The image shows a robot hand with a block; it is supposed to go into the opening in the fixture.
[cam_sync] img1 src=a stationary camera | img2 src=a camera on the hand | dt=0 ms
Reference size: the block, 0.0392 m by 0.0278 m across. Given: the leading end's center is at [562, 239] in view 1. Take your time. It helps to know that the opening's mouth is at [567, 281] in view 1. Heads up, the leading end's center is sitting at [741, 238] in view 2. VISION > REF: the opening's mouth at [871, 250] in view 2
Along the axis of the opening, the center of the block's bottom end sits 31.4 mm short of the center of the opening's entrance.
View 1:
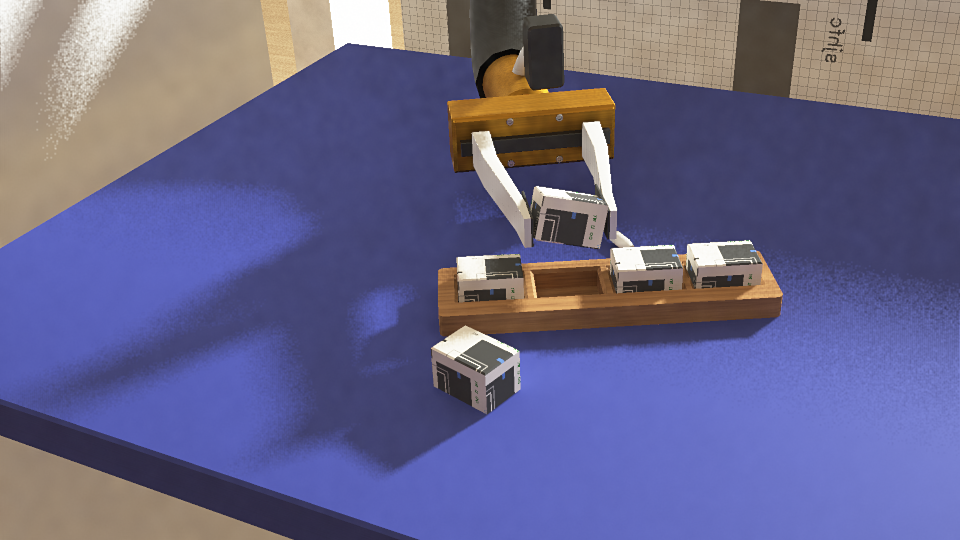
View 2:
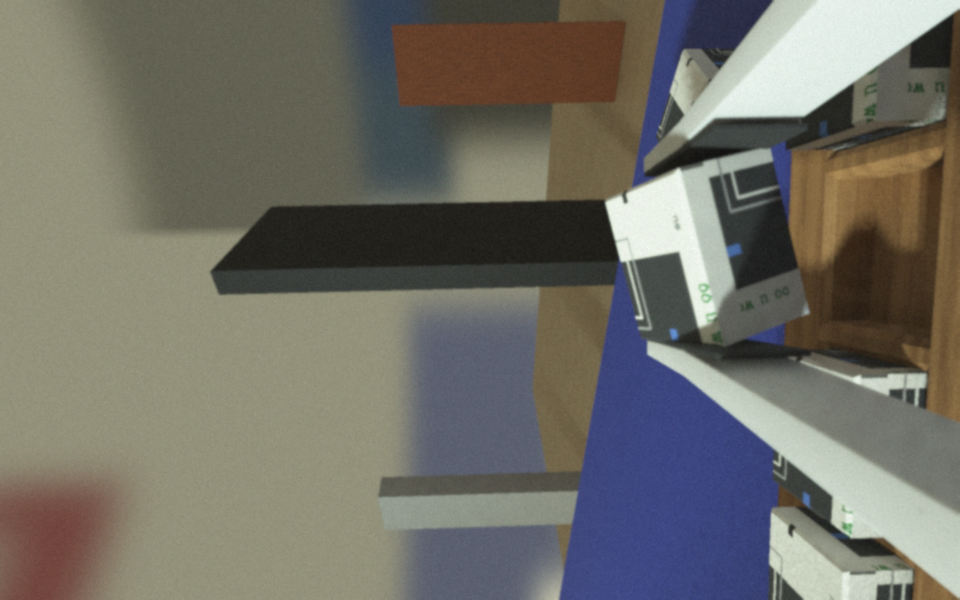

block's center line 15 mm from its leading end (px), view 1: [567, 215]
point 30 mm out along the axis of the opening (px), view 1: [567, 238]
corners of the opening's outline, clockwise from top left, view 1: [533, 271], [597, 267], [603, 292], [537, 296]
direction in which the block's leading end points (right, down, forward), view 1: [-0.17, 0.96, 0.23]
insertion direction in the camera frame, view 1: [0.04, 0.85, 0.52]
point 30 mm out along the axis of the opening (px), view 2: [753, 253]
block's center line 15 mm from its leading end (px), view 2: [695, 253]
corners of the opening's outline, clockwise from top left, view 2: [830, 179], [934, 156], [922, 339], [824, 321]
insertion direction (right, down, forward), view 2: [1.00, -0.02, 0.02]
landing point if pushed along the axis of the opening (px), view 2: [861, 236]
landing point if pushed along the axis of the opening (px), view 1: [562, 284]
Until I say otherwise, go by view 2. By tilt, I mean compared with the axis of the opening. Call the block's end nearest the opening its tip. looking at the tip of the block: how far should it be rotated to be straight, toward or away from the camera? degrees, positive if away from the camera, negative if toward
-18°
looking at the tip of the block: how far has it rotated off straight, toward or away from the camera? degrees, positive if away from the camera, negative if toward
+18°
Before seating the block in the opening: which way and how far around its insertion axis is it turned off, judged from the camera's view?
counterclockwise 4°
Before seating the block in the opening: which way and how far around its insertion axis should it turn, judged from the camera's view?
clockwise 4°
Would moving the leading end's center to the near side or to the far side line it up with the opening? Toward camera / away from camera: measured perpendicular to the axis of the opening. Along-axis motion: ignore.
near side
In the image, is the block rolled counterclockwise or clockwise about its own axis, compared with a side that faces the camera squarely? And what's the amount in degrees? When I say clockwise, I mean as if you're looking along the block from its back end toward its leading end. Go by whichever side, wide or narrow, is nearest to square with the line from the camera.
clockwise, 6°
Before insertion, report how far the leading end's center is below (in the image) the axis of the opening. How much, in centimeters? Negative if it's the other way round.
-0.37
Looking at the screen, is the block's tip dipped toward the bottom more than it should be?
No
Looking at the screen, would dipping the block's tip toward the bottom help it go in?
Yes
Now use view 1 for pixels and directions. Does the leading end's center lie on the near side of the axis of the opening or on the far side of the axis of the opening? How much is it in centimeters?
near side, 0.36 cm
